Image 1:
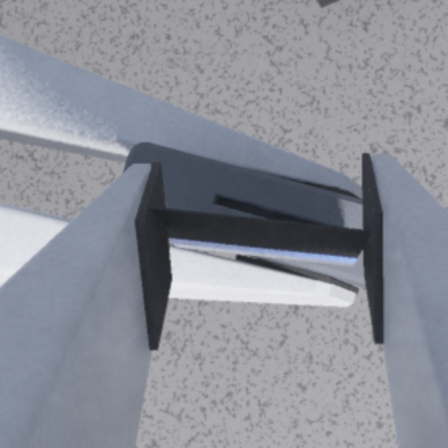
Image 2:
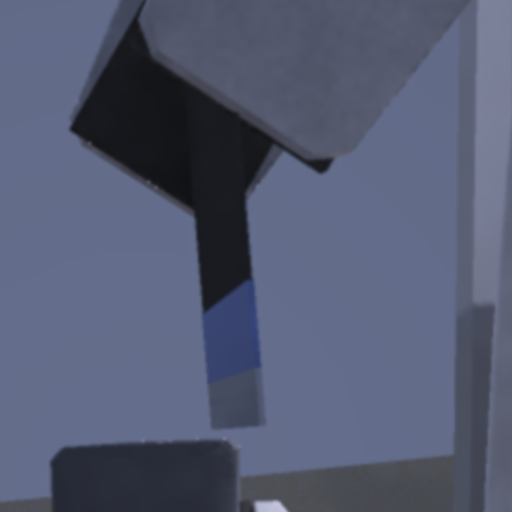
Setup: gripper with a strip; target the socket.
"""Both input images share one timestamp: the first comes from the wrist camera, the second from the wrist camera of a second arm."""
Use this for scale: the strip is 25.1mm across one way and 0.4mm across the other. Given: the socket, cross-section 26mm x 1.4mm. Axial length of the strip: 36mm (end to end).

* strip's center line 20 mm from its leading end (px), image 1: [259, 237]

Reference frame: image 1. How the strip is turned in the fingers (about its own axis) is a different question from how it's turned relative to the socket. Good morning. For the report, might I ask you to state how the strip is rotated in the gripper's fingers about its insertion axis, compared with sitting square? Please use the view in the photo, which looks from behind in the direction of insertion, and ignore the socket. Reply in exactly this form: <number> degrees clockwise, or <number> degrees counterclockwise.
8.1 degrees clockwise
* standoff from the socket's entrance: 0.9 mm
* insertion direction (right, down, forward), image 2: [0.03, 1.00, 0.03]
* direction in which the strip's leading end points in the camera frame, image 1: [0.07, 0.23, 0.97]

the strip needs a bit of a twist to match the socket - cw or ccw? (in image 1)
cw

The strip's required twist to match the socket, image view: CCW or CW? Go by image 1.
CW
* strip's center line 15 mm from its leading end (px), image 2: [219, 235]

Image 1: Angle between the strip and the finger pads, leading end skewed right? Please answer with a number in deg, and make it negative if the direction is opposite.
-1.0
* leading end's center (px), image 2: [235, 428]
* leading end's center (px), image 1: [264, 255]

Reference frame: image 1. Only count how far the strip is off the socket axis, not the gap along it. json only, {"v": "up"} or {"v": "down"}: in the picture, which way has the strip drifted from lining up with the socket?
{"v": "down"}
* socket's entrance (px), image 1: [302, 223]
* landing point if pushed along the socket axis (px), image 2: [235, 439]

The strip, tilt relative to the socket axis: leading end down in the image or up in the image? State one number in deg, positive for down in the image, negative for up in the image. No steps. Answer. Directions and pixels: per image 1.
+3.0

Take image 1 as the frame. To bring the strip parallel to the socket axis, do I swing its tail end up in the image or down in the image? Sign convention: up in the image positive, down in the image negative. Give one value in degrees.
-3.0
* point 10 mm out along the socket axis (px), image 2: [159, 318]
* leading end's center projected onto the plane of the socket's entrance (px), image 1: [264, 255]
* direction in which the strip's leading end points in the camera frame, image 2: [0.09, 1.00, 0.03]
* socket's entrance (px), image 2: [163, 441]
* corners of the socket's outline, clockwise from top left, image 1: [216, 194], [392, 242], [390, 252], [214, 203]
